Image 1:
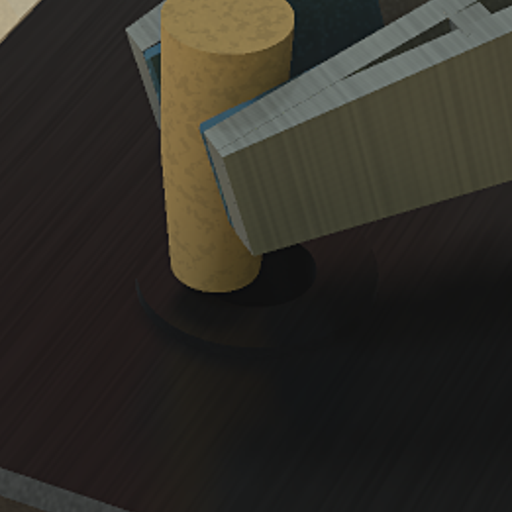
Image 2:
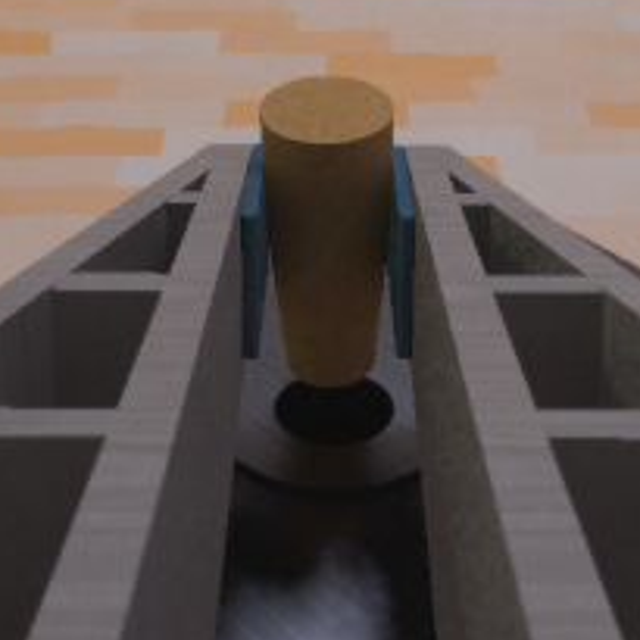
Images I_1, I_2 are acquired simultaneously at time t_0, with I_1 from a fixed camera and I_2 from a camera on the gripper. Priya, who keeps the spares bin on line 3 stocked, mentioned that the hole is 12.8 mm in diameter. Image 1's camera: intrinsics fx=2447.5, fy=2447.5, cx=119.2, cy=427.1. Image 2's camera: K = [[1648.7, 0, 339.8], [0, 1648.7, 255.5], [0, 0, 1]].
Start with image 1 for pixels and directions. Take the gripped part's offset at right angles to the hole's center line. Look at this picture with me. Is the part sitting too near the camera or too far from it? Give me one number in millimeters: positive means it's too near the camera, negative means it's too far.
+2.4 mm
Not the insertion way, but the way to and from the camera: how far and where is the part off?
2.4 mm too close to the camera
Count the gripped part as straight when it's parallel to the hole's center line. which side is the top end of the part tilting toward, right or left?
right
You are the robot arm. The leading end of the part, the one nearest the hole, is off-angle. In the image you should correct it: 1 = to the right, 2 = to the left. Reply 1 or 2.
1
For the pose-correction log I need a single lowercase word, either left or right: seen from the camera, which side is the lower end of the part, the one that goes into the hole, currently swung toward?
left
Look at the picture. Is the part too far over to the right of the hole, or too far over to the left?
left
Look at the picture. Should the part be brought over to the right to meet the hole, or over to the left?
right
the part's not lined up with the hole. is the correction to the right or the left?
to the right
